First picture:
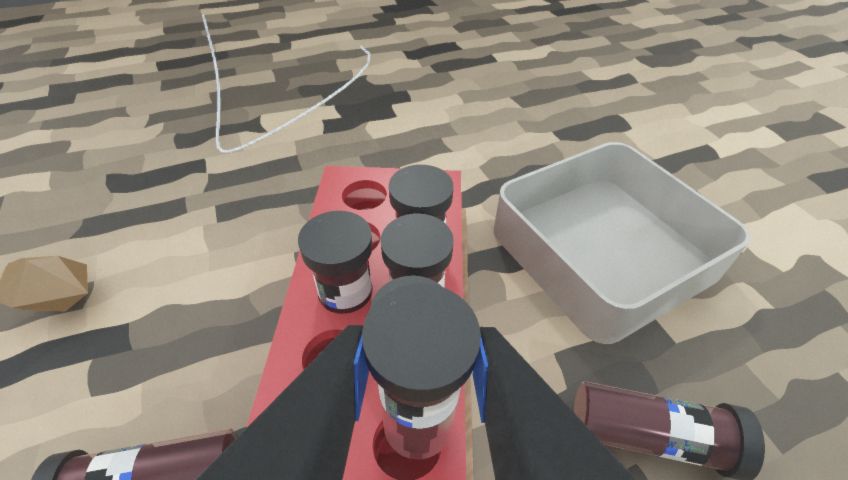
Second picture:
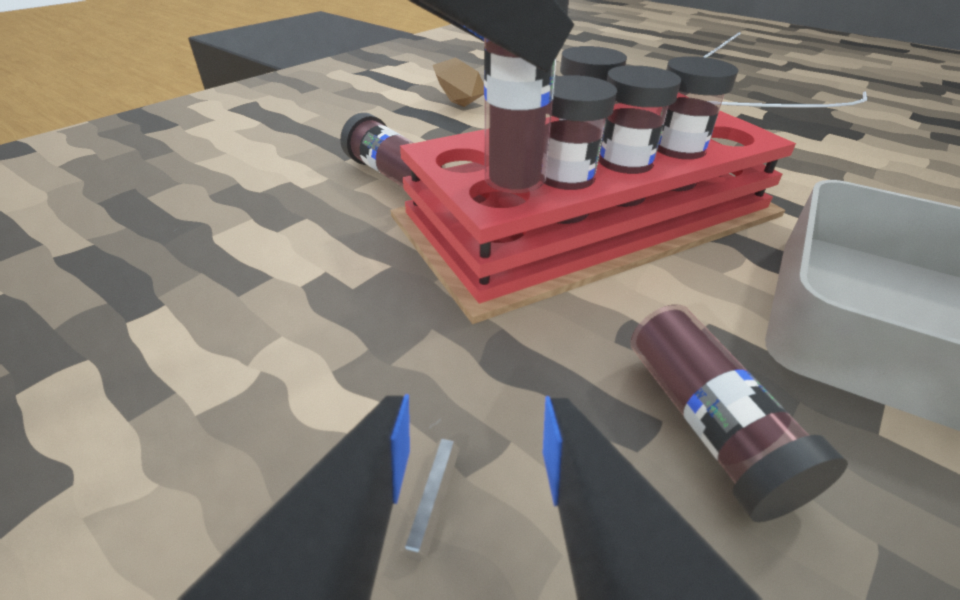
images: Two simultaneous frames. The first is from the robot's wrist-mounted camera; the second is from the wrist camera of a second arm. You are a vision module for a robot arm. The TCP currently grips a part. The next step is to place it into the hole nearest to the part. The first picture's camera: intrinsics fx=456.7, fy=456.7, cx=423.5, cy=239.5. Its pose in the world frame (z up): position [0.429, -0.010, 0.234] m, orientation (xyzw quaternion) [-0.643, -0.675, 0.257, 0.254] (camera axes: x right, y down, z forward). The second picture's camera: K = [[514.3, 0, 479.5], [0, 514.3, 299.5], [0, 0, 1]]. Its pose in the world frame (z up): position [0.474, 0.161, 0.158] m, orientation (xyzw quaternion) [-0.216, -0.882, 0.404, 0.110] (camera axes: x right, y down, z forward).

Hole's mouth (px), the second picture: [499, 192]
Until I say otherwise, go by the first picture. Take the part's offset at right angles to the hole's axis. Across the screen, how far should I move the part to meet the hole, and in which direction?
4.4 mm to the left
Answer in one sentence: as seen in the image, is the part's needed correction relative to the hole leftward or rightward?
Its needed correction is leftward.
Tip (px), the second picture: [514, 179]
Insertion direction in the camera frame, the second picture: [-0.02, 0.76, 0.65]
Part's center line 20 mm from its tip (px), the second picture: [516, 136]
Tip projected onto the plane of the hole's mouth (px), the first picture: [417, 430]
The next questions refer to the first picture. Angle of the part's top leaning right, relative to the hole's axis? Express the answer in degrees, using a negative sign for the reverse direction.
1
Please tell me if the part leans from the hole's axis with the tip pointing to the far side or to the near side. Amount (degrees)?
2 deg to the far side
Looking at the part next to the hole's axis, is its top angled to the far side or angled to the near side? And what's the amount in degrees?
2 deg to the near side
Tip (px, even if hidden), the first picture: [417, 423]
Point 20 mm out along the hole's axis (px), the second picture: [501, 150]
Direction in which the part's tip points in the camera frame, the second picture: [0.01, 0.74, 0.67]
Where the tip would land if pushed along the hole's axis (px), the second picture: [513, 193]
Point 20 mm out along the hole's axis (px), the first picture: [406, 424]
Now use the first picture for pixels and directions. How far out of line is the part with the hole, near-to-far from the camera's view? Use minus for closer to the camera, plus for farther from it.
+4.8 mm
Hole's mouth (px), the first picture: [407, 443]
